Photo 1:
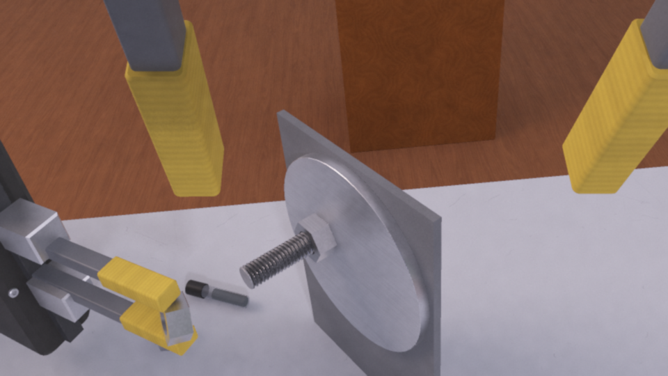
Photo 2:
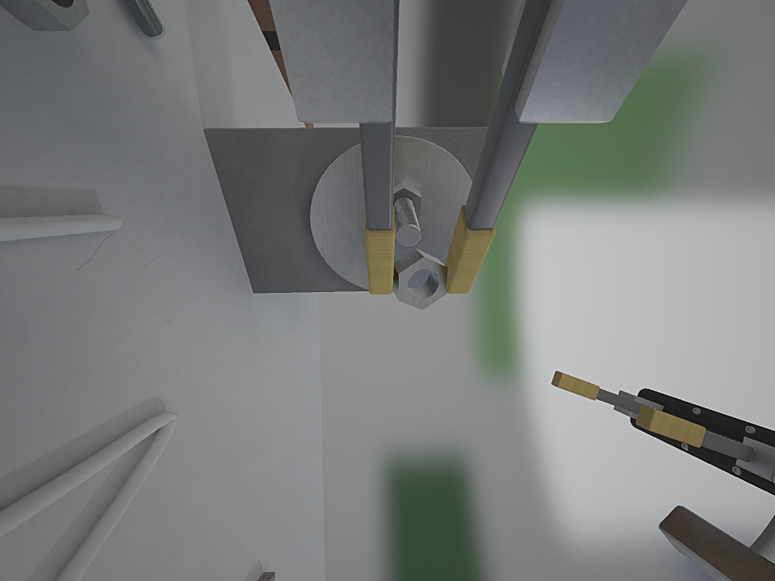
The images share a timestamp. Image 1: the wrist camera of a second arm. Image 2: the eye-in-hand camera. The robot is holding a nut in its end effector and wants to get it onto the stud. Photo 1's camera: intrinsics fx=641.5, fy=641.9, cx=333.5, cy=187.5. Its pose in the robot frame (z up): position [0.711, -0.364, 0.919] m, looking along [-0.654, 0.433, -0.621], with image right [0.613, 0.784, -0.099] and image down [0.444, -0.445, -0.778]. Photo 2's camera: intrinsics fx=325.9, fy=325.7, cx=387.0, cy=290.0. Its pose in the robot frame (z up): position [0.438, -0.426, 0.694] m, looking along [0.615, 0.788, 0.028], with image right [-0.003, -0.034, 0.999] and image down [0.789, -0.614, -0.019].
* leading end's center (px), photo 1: [186, 315]
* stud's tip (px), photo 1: [245, 278]
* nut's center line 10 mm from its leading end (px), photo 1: [163, 321]
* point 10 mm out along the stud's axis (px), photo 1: [226, 289]
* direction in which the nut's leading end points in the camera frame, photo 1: [0.90, -0.17, 0.41]
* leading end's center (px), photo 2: [414, 274]
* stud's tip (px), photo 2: [408, 235]
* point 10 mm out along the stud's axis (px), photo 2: [410, 246]
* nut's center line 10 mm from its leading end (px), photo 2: [423, 284]
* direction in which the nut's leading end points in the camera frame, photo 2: [-0.24, -0.42, 0.87]
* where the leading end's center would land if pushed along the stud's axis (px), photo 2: [408, 238]
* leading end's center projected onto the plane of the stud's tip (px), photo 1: [247, 280]
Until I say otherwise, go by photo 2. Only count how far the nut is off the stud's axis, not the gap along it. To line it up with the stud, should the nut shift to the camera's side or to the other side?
the camera's side
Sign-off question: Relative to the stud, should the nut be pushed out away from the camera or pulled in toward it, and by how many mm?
In toward the camera, 1.2 mm
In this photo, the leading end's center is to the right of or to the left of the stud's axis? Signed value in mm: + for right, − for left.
-0.4
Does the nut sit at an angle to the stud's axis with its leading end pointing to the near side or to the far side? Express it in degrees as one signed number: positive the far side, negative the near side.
8
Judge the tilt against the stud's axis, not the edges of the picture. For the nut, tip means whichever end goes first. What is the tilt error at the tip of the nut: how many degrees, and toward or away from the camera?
8° away from the camera
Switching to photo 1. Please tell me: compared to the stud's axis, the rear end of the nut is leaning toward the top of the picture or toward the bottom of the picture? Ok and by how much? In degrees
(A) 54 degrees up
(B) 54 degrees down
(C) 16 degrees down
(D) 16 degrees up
D
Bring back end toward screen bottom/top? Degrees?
Toward screen bottom, 16°
